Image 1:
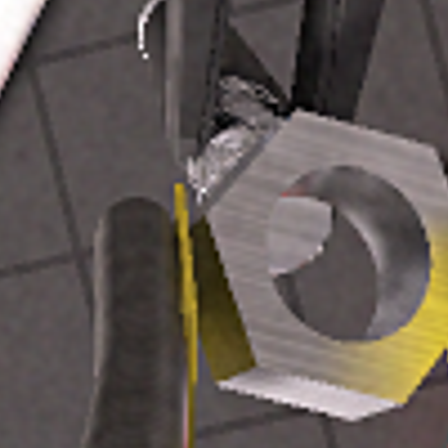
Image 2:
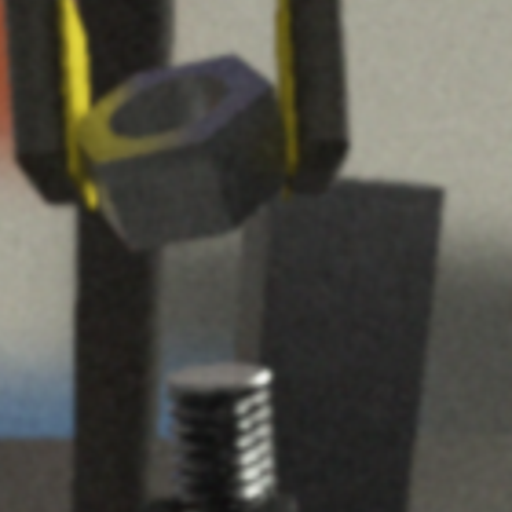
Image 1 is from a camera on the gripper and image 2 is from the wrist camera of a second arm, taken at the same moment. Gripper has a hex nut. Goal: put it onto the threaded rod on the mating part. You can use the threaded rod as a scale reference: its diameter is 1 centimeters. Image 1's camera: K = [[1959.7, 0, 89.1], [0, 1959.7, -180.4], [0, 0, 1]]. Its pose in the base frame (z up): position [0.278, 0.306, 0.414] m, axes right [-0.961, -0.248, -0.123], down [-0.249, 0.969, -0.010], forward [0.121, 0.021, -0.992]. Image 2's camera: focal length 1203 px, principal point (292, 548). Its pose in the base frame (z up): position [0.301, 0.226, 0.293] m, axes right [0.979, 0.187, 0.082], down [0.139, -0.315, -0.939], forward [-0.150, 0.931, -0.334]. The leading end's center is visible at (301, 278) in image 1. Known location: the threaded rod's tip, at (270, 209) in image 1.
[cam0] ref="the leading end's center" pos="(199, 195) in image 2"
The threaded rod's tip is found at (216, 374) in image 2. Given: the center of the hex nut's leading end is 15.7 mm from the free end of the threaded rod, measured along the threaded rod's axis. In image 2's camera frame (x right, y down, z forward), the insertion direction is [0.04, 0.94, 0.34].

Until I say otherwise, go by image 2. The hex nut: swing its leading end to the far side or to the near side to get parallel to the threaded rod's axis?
near side

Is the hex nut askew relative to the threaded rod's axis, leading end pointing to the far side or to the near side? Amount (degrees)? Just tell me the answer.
far side, 22.9°

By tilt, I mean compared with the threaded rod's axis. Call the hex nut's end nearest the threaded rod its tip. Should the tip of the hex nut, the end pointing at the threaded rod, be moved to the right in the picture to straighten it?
No

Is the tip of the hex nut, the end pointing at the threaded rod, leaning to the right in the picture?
Yes

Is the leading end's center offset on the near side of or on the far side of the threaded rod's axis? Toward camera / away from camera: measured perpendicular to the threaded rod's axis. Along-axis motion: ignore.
far side
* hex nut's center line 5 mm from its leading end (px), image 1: (328, 263)
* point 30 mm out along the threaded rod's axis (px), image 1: (318, 308)
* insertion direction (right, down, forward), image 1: [0.00, 0.01, 1.00]
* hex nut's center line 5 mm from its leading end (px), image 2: (181, 143)
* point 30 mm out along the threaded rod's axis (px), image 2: (194, 18)
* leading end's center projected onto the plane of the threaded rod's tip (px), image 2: (210, 371)
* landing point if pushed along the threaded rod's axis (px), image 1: (277, 230)
